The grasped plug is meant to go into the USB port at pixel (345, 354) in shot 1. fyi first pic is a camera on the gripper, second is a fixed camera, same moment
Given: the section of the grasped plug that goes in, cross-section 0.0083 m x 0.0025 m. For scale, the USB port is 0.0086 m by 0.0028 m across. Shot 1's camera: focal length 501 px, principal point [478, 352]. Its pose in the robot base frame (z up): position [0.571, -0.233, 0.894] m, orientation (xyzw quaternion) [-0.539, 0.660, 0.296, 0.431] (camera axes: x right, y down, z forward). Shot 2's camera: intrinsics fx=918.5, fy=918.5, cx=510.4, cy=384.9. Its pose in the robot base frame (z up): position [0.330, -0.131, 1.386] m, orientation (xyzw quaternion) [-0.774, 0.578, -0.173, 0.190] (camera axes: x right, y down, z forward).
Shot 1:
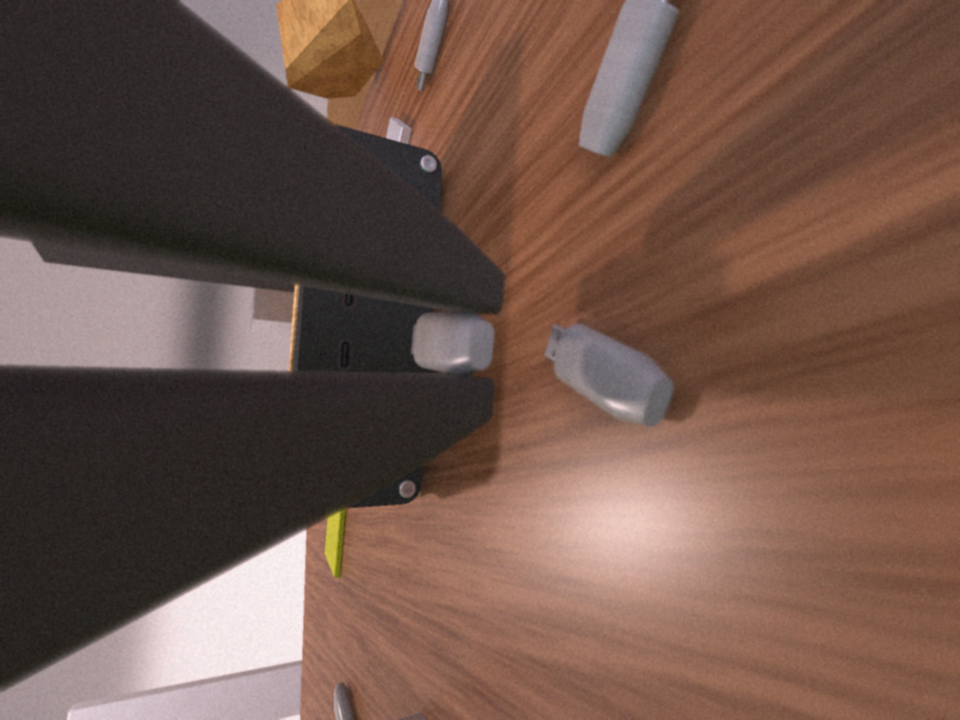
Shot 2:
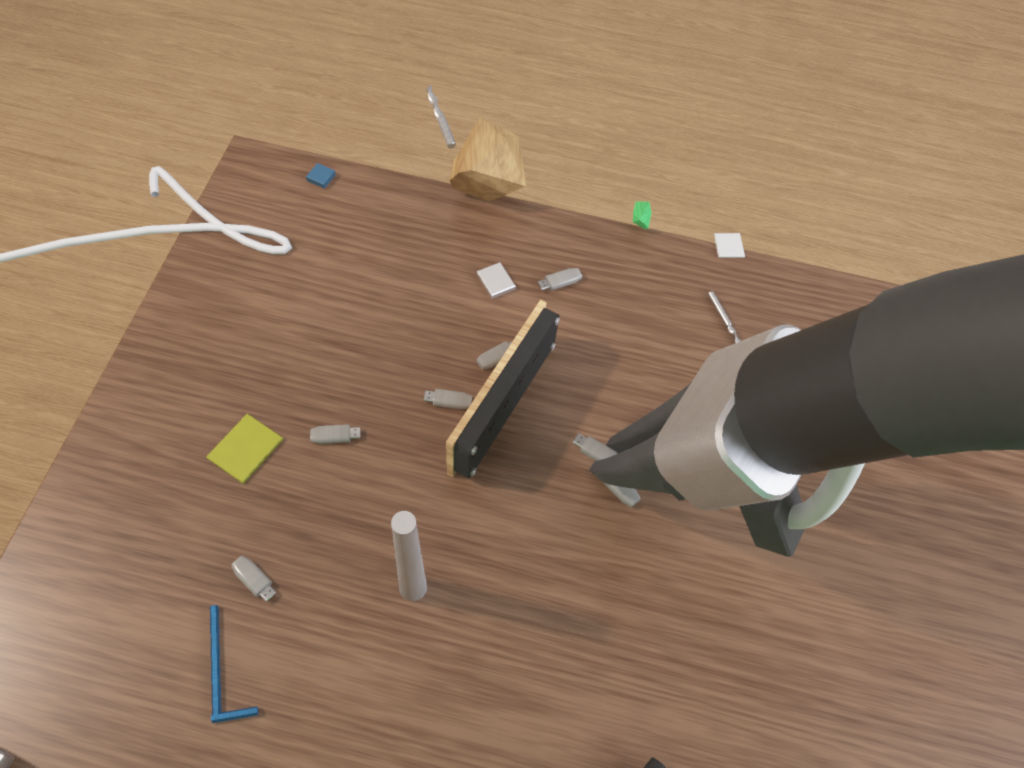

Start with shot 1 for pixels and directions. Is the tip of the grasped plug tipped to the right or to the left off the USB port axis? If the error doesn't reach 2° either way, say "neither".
neither
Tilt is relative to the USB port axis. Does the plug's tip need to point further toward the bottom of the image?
Yes
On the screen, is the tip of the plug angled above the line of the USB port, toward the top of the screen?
Yes
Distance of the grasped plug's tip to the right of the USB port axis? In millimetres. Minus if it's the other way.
+6.4
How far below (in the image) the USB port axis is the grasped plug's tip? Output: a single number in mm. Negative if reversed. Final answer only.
-3.1
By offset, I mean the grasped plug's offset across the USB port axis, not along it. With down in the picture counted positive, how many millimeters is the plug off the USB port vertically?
-3.1 mm
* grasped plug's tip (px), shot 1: [417, 339]
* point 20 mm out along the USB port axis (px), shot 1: [360, 353]
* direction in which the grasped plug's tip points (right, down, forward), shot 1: [-0.46, -0.05, 0.88]
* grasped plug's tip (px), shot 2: [575, 437]
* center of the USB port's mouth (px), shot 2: [506, 403]
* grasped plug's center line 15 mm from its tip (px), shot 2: [595, 449]
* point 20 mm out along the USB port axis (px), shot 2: [533, 417]
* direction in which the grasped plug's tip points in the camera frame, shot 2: [-0.84, -0.50, 0.22]
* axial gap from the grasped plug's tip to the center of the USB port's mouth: 49.6 mm
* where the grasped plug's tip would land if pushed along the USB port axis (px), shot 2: [508, 403]
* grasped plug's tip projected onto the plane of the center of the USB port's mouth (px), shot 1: [364, 345]
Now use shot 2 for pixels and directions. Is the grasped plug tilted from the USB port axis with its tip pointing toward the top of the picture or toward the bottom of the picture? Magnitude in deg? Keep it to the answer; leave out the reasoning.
4° up
